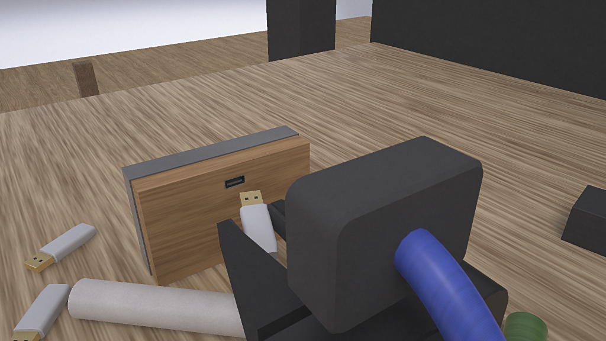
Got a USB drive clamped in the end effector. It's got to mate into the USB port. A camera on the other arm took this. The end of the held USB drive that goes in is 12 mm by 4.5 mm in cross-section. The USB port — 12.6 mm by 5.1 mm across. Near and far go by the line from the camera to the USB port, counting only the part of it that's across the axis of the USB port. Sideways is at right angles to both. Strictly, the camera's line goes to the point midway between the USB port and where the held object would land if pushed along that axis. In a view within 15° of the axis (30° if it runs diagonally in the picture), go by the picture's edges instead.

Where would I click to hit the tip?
(249, 193)
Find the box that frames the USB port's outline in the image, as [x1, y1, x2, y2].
[224, 175, 244, 188]
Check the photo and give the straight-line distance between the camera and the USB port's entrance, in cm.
26.1 cm
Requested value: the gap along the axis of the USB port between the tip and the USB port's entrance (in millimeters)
16.9
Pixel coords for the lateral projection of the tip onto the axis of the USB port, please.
(248, 194)
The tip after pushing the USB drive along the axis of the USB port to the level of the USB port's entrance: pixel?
(236, 181)
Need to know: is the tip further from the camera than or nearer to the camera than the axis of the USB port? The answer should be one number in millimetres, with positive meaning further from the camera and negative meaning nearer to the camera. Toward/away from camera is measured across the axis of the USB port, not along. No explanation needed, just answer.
0.6
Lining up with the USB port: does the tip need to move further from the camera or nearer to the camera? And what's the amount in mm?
0.6 mm nearer
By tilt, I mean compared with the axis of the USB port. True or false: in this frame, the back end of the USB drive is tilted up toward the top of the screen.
False
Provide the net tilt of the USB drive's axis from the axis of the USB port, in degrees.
23.0
